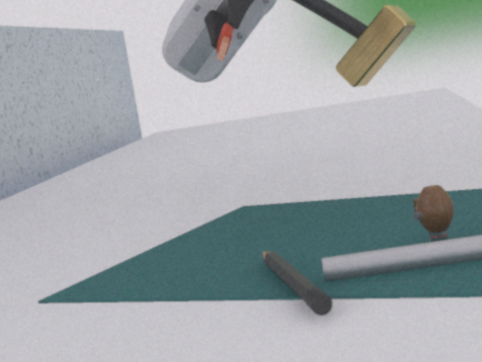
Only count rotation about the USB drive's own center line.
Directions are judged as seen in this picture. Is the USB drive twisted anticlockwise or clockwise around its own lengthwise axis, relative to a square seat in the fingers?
Anticlockwise
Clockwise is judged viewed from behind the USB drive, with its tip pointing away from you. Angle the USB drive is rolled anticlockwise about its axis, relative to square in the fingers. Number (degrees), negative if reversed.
-16.3
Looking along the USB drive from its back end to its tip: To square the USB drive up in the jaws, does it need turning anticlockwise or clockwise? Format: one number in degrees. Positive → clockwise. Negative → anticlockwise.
-16.3
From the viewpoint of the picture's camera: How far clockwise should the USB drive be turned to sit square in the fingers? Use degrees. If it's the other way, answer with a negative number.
16.3
